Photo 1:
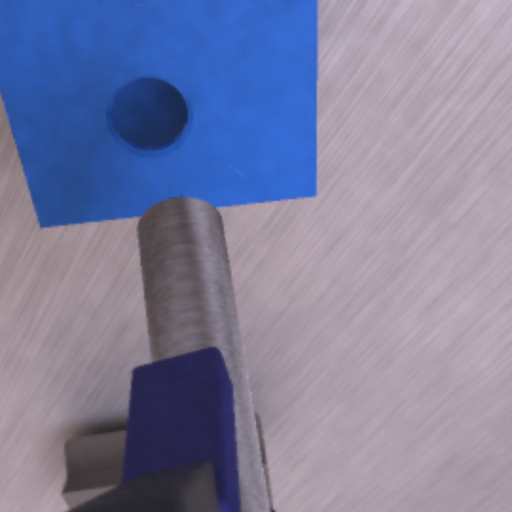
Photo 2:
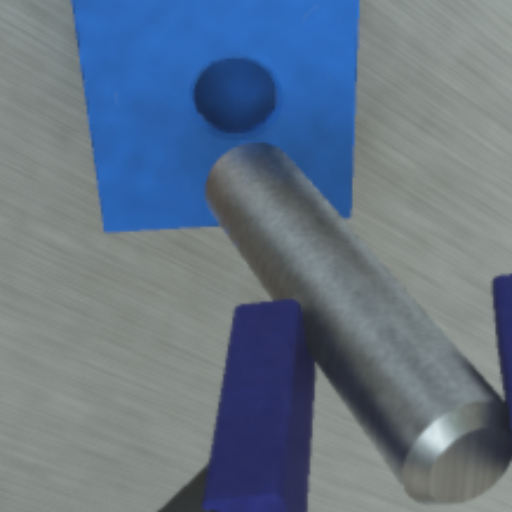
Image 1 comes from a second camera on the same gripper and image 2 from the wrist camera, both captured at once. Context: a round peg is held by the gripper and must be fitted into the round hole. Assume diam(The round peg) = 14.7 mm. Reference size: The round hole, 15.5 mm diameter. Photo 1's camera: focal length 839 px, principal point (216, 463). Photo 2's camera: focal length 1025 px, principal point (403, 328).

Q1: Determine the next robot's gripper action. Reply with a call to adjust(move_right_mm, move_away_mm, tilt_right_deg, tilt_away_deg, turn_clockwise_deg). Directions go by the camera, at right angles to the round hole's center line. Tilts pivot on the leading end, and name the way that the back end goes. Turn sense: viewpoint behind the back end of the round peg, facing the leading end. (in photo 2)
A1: adjust(0.7, 4.7, -15, 0, 0)
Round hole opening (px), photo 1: (149, 117)
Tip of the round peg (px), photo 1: (178, 218)
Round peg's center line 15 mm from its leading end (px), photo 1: (188, 290)
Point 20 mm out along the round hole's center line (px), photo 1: (151, 172)
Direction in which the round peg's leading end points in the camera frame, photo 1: [-0.12, -0.90, 0.42]
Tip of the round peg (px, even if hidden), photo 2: (246, 180)
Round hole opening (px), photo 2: (236, 99)
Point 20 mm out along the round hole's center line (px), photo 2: (245, 151)
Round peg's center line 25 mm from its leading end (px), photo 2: (309, 260)
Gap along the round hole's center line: 37.7 mm
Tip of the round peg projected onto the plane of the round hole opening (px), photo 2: (228, 76)
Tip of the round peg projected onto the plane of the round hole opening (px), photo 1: (171, 109)

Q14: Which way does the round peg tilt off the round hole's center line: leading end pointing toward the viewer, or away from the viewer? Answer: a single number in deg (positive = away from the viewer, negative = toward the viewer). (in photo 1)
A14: -15

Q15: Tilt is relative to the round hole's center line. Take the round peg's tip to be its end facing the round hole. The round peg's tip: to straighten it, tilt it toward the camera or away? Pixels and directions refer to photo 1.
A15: Away, by 15°.
